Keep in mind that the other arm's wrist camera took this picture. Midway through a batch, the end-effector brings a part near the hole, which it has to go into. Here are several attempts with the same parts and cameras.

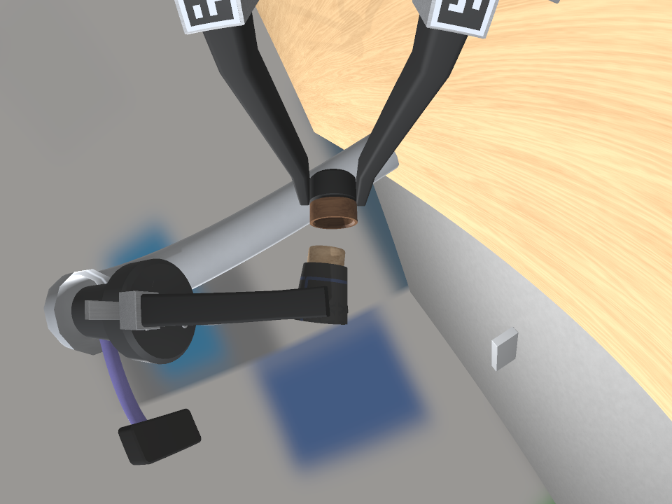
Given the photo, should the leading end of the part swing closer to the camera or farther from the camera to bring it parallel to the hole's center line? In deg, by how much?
0°
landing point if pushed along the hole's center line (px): (326, 226)

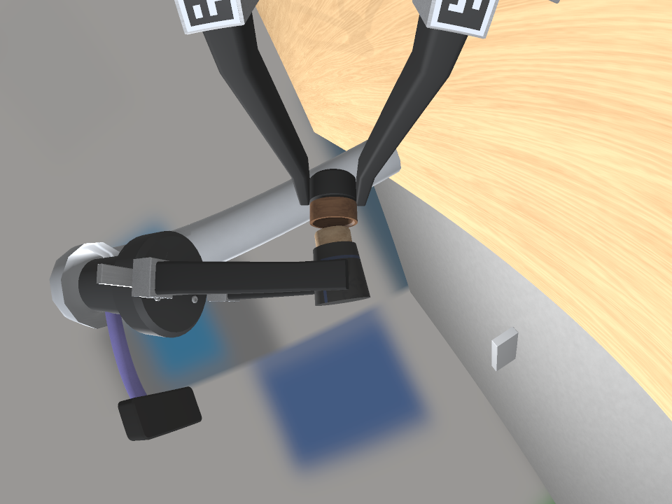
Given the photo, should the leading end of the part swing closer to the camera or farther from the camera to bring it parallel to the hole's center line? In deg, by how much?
3° closer
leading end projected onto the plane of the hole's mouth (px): (332, 227)

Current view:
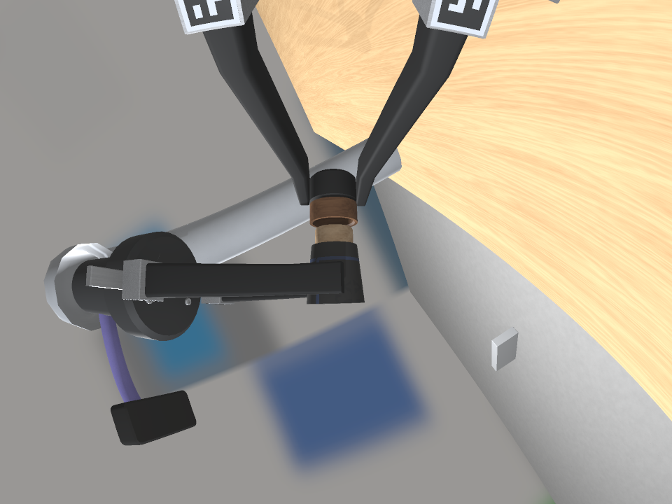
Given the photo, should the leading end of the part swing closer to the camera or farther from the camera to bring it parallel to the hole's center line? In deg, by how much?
0°
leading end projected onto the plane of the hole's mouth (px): (333, 223)

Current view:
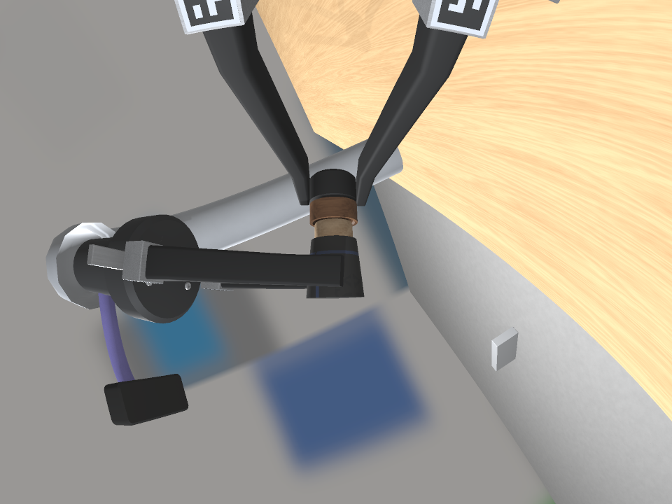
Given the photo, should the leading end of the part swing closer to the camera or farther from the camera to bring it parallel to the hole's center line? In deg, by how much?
0°
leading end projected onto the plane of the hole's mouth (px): (333, 223)

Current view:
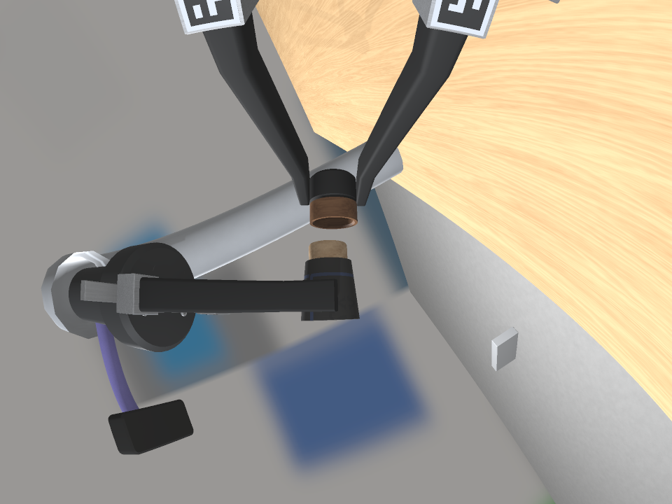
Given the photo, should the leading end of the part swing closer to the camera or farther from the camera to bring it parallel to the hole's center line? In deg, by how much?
3° closer
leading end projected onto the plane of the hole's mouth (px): (327, 223)

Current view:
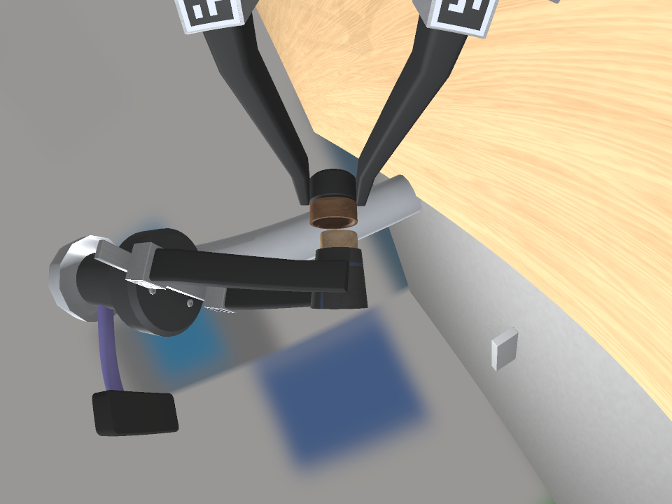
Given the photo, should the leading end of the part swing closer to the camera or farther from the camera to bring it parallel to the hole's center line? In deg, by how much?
2° farther
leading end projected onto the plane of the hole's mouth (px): (338, 223)

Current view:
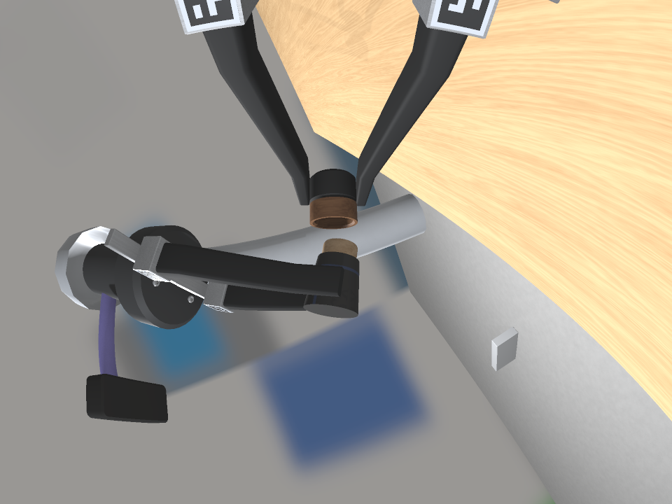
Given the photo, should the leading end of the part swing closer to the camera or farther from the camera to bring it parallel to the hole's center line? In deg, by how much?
13° closer
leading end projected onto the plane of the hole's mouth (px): (340, 230)

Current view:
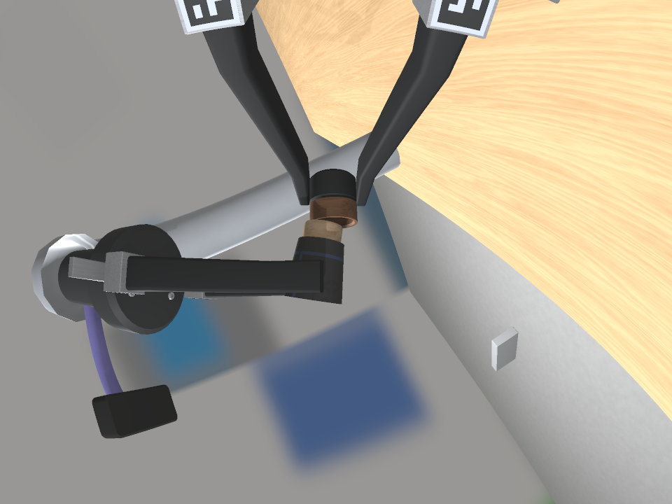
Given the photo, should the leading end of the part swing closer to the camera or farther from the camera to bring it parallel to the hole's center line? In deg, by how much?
1° farther
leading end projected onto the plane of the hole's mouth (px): (323, 221)
